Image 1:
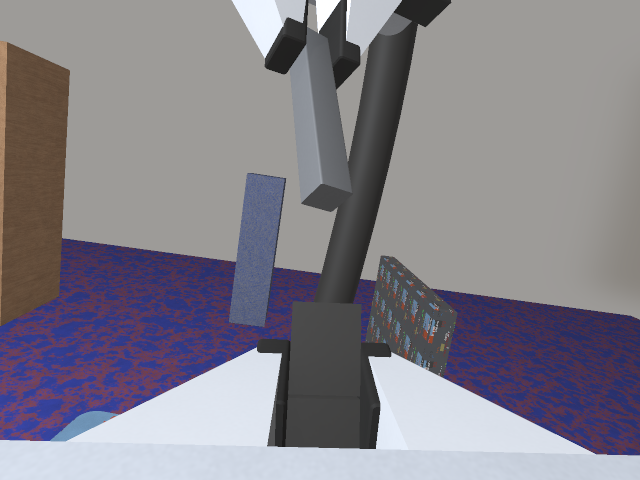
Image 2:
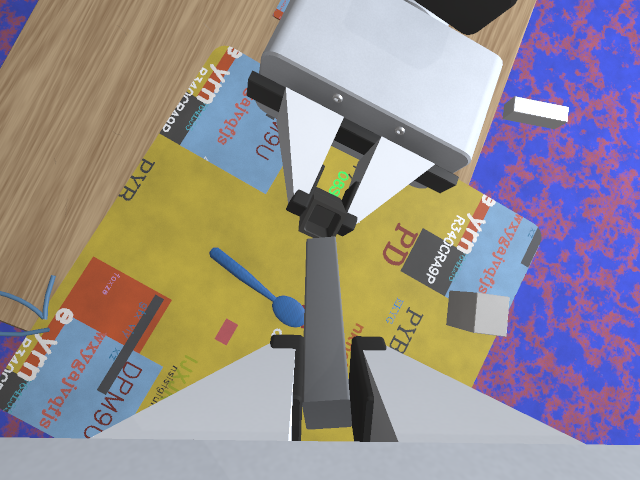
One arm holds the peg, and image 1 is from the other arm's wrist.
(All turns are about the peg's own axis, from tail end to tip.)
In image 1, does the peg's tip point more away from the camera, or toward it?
Toward
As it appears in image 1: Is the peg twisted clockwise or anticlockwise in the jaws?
Clockwise
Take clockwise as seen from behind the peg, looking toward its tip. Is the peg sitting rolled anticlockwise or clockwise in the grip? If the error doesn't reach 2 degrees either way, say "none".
Anticlockwise
